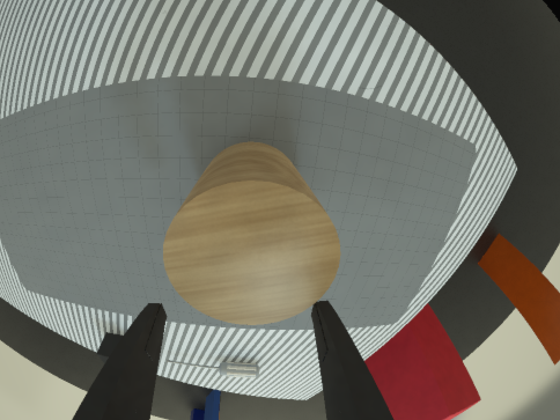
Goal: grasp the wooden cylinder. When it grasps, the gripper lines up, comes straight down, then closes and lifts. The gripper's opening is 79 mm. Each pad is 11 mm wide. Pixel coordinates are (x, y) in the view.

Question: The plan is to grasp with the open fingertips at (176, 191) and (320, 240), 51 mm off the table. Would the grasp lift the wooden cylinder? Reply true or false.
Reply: true
